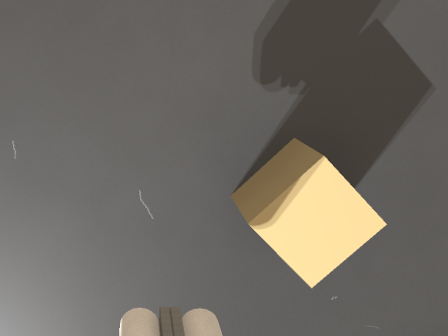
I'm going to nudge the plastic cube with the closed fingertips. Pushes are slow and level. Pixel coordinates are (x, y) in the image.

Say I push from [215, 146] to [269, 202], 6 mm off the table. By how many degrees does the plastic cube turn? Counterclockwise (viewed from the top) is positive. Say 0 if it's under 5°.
25
